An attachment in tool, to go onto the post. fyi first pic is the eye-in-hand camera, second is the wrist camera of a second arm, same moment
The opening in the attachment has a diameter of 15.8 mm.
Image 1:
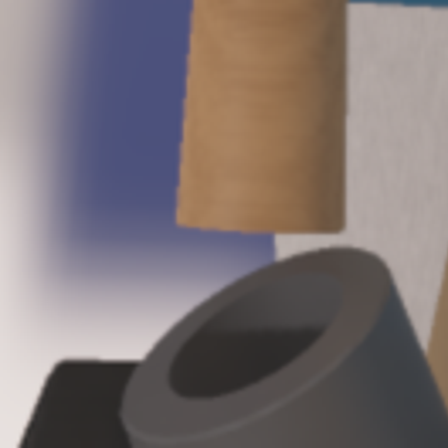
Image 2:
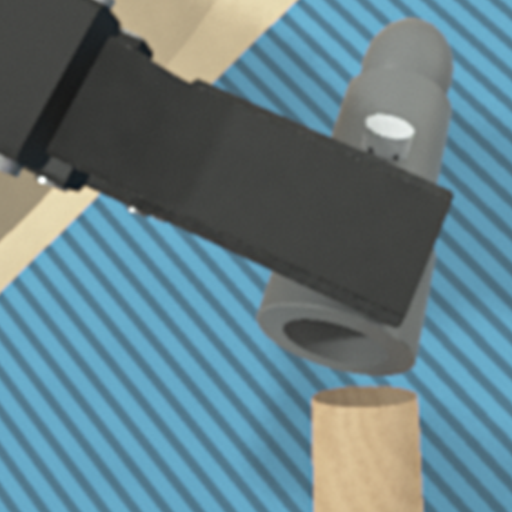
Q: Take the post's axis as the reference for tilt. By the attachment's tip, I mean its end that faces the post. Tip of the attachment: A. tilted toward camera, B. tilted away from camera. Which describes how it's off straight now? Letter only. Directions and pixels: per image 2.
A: A

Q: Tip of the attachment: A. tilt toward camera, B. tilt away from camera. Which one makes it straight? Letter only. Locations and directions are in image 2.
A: B

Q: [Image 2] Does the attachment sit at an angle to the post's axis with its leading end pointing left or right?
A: Left

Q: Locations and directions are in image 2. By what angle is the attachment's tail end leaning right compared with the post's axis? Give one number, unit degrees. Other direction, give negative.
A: 16

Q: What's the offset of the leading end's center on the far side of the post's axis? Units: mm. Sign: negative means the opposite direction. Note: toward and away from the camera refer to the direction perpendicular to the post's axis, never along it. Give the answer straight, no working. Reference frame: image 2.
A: 0
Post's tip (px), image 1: [260, 227]
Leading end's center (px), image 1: [256, 331]
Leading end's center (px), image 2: [334, 343]
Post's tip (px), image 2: [364, 395]
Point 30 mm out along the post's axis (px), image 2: [357, 187]
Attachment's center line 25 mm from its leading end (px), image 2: [372, 200]
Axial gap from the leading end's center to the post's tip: 7 mm
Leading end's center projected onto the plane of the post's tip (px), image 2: [335, 396]
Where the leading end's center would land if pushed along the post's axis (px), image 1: [261, 230]

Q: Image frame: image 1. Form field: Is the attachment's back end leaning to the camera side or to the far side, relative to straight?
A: The back end leans 18° to the far side.
